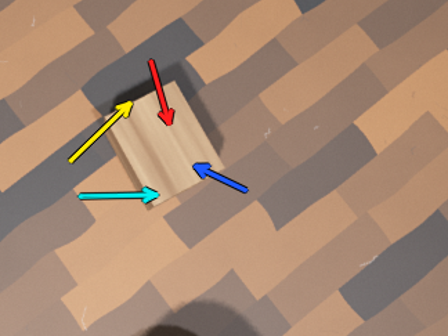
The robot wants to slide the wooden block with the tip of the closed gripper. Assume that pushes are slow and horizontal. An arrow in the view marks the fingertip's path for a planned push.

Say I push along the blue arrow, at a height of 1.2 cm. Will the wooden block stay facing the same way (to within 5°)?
Yes.
